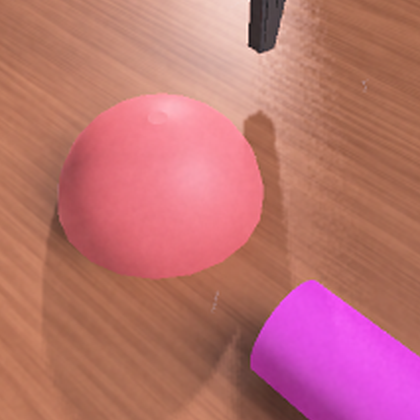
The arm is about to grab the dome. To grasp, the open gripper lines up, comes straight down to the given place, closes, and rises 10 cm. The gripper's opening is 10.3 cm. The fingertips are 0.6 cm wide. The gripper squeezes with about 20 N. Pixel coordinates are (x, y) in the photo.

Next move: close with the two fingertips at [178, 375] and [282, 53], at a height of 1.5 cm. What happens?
A finger catches its edge, and pushes it aside.
